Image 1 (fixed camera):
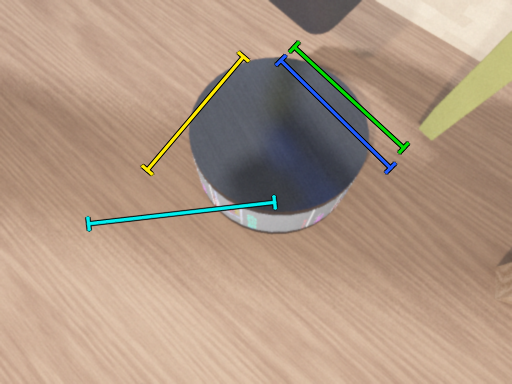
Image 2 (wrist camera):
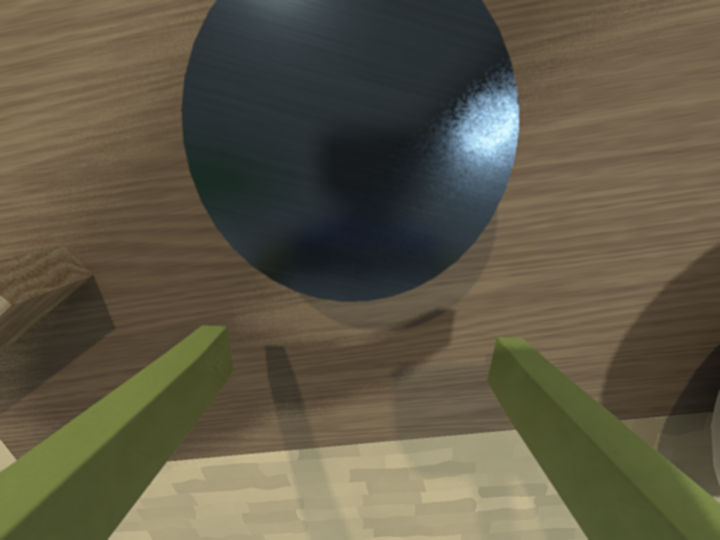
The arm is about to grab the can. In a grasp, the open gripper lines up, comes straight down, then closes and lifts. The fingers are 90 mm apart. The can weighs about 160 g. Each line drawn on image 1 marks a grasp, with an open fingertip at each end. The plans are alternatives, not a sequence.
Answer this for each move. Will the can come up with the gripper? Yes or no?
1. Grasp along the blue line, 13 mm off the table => No
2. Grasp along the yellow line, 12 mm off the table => No
